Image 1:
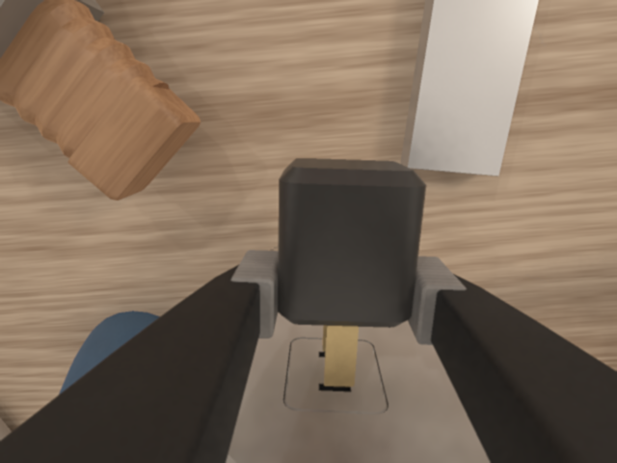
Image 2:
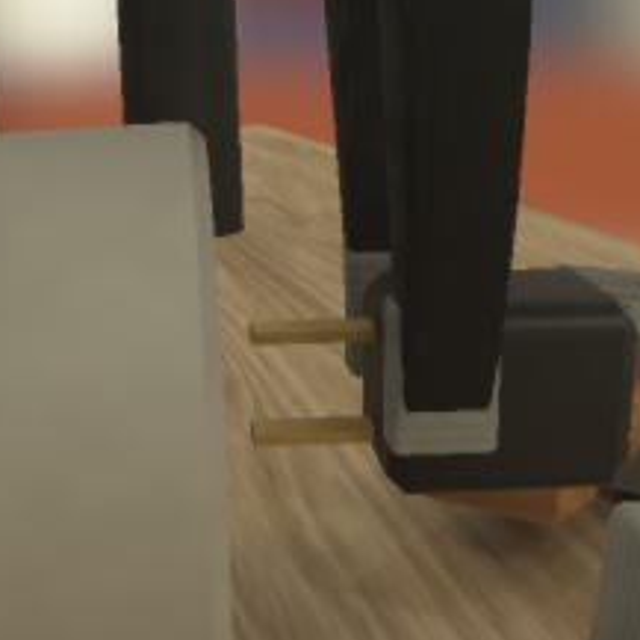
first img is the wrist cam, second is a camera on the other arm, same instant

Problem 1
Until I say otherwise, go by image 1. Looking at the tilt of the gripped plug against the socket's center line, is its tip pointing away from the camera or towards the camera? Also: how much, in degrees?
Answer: 1° towards
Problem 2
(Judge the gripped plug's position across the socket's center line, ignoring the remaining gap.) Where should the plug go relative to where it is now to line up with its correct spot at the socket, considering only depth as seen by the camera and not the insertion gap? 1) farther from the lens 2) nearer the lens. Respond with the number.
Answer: 1
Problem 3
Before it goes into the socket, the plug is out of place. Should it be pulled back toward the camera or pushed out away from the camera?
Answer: Pushed out
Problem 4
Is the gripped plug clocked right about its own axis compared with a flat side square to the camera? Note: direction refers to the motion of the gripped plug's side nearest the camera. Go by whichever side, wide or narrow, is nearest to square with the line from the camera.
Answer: Yes
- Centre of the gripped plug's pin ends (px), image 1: (336, 366)
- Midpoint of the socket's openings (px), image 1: (333, 370)
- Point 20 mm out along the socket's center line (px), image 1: (338, 294)
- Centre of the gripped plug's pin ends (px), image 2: (250, 383)
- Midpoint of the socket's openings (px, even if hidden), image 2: (215, 423)
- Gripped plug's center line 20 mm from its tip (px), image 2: (410, 378)
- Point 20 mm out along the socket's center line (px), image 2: (374, 416)
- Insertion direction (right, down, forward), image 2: [-1.00, 0.04, 0.06]
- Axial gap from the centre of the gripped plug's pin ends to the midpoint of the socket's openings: 4 mm
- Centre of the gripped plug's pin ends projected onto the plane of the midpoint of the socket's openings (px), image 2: (213, 385)
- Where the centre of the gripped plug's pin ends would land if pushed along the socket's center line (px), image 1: (335, 383)
